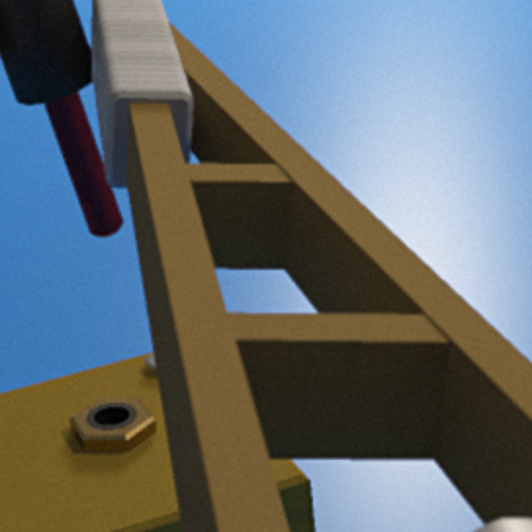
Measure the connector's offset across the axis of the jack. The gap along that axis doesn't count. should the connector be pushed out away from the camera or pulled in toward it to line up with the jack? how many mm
pushed out away from the camera, 9 mm

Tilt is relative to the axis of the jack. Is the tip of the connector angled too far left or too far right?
Too far right

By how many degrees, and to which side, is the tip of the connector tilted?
10.8° to the right

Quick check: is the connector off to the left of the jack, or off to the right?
It's off to the right.

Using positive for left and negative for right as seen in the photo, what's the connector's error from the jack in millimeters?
-2 mm

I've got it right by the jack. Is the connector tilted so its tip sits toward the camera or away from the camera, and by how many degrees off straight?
Tip away from the camera, 2.0°
